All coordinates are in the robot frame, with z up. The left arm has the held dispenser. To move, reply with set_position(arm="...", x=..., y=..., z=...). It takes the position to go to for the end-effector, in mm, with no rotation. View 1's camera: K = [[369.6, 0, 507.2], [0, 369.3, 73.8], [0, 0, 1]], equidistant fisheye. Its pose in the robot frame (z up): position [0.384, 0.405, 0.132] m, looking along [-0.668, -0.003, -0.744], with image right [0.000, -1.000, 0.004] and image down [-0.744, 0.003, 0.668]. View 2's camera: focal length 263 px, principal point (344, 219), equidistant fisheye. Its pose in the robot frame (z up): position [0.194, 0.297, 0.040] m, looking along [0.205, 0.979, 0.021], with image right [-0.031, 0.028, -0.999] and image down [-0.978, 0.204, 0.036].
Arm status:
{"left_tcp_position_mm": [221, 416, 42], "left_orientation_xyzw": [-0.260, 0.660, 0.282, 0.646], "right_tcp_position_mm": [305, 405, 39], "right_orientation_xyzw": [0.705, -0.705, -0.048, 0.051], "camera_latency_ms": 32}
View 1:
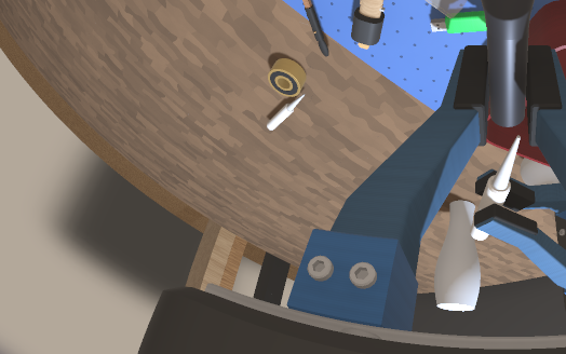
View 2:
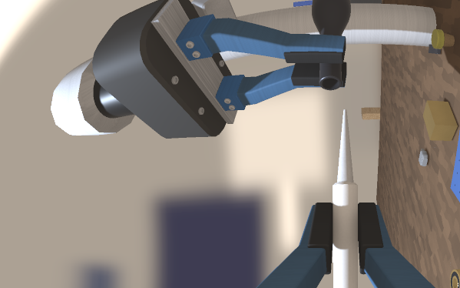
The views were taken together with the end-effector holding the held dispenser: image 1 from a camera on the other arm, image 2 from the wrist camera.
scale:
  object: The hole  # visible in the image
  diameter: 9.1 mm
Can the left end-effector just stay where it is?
set_position(arm="left", x=221, y=416, z=42)
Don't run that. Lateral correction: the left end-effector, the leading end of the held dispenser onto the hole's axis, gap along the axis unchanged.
set_position(arm="left", x=221, y=420, z=49)
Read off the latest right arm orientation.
[0.705, -0.705, -0.048, 0.051]
